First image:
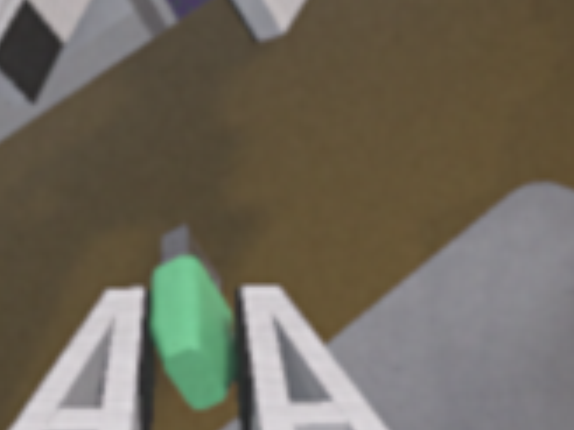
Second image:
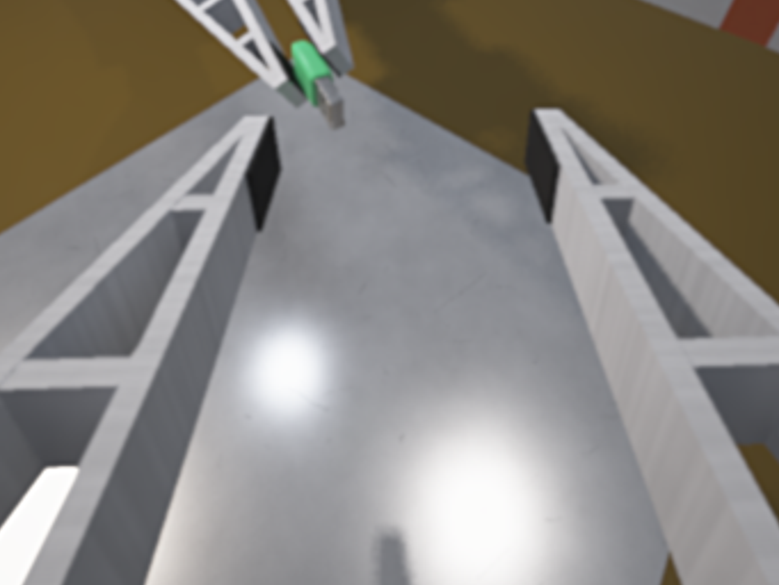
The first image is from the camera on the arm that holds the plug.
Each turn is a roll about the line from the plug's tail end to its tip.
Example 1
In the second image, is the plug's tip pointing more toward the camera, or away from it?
toward
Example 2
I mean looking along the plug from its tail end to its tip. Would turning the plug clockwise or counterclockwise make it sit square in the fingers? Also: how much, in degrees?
clockwise, 28°
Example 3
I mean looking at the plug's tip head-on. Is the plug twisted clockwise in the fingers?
yes
